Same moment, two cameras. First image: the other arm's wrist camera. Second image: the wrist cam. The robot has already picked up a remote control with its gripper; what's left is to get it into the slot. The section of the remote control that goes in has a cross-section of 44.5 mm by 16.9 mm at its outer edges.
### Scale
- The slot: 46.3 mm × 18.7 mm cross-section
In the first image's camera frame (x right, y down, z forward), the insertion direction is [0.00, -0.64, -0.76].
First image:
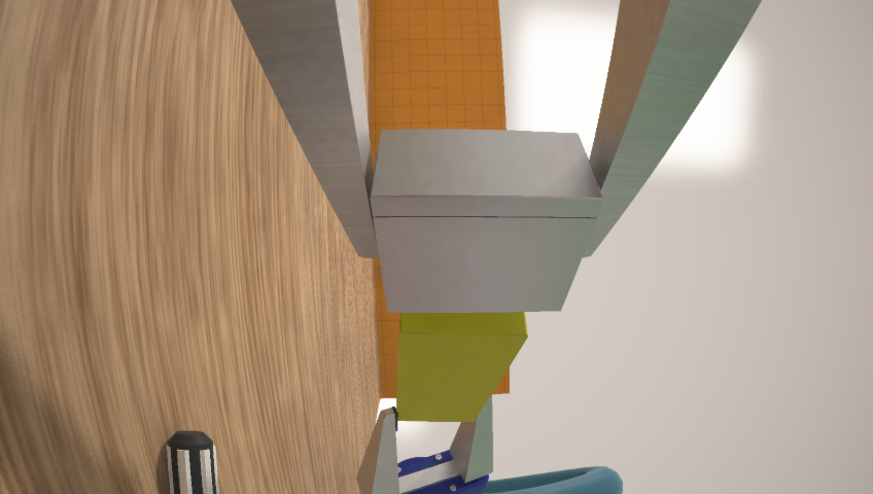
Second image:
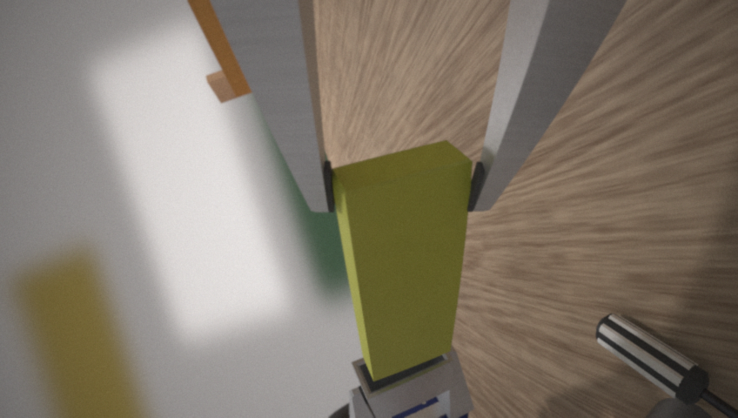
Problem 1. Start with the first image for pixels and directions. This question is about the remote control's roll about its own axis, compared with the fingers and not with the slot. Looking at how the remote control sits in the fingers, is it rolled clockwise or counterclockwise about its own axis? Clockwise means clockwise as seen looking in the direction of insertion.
Counterclockwise
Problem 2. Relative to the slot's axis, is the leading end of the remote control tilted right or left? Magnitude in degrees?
Right, 6 degrees
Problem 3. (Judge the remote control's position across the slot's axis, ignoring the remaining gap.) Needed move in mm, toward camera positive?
-4.2 mm
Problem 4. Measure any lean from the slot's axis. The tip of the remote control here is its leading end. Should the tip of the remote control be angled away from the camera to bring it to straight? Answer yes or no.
yes
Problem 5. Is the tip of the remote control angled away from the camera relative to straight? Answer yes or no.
no
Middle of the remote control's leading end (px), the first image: (464, 313)
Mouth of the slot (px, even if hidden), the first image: (473, 278)
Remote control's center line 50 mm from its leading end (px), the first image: (448, 365)
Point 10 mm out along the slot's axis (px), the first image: (471, 295)
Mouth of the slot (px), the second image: (401, 362)
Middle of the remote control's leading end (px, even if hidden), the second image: (406, 355)
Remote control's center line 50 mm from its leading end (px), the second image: (405, 297)
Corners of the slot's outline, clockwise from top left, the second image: (359, 364), (430, 333), (444, 358), (370, 391)
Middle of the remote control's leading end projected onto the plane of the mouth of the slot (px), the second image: (408, 365)
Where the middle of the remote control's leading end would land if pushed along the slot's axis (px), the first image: (466, 288)
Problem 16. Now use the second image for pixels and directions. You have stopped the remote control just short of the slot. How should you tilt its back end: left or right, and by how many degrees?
Left, 4°
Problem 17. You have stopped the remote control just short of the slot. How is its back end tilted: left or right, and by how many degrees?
Right, 4°
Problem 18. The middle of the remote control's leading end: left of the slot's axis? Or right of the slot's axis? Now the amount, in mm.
Right, 3.4 mm
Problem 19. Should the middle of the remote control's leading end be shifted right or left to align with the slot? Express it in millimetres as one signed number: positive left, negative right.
+3.4
